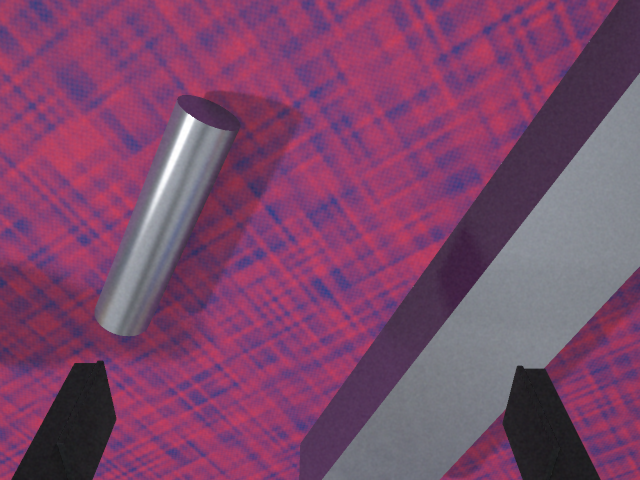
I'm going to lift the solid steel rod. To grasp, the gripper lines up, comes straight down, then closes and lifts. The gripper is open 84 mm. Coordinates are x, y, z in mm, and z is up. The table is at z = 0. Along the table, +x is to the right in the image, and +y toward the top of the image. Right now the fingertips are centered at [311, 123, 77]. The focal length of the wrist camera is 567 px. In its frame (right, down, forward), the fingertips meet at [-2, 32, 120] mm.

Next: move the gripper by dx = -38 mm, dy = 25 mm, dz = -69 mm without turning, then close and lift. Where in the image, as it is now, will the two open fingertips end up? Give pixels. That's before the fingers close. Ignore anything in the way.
[39, 156] and [324, 161]

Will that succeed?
Yes.

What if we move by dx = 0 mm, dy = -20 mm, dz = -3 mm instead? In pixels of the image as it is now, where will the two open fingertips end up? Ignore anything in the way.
[130, 442] and [491, 446]
